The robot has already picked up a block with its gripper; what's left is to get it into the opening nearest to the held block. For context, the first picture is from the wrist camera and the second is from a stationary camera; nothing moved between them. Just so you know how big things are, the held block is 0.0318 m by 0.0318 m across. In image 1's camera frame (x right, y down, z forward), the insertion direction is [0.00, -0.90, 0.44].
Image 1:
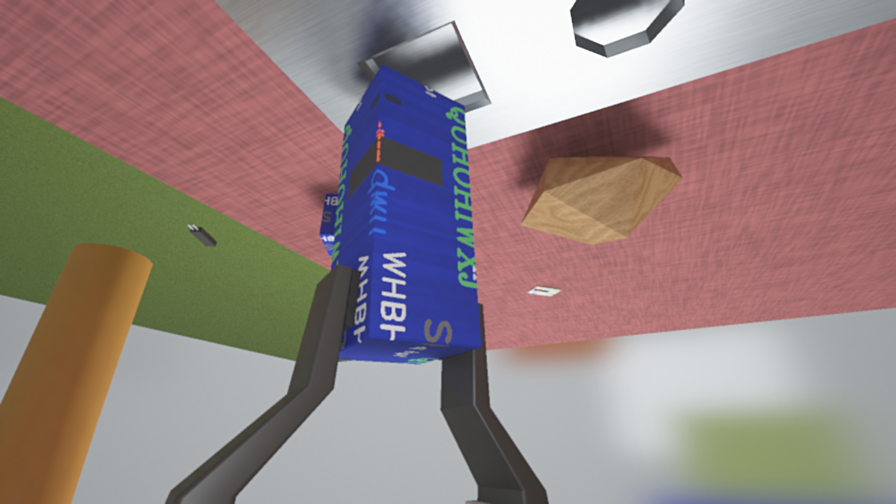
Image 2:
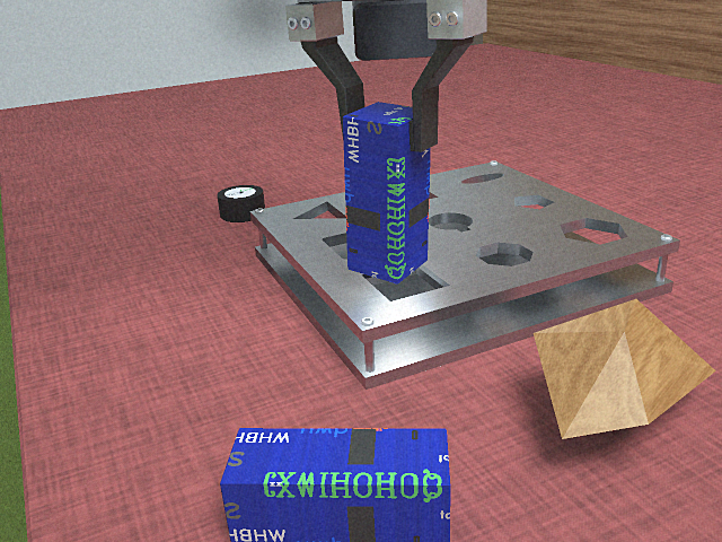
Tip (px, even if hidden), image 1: (403, 114)
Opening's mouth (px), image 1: (428, 84)
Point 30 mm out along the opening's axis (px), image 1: (426, 148)
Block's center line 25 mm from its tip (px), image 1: (402, 172)
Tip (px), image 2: (388, 265)
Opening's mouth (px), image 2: (404, 280)
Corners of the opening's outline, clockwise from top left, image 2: (365, 275), (416, 262), (445, 284), (392, 299)
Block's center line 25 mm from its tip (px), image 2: (387, 223)
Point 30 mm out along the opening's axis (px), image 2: (403, 230)
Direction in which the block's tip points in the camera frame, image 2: [0.02, 0.88, 0.47]
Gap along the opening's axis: 11.3 mm
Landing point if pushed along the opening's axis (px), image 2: (388, 283)
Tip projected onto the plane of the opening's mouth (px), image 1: (404, 92)
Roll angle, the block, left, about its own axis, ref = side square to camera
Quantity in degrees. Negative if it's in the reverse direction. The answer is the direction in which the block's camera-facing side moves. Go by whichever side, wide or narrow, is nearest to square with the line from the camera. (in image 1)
-27.7
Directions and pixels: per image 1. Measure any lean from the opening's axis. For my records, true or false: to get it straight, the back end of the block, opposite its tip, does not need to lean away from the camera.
True
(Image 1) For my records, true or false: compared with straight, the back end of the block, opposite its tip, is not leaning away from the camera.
False
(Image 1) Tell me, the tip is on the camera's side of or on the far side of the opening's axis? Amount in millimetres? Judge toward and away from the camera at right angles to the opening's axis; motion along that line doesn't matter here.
4.4 mm to the far side
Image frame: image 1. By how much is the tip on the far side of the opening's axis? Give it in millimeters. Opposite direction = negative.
+4.4
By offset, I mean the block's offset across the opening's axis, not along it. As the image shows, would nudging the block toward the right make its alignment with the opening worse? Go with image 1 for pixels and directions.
No
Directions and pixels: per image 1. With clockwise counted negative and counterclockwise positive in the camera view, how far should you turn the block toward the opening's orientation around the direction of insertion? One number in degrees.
-31.2°
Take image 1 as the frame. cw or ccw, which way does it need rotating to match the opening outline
cw
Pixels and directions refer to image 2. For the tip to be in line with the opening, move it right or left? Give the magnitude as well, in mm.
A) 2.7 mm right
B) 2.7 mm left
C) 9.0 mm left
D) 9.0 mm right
D
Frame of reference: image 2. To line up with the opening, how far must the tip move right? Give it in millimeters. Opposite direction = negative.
+9.0
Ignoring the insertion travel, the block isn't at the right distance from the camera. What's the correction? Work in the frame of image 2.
Move it farther from the camera.
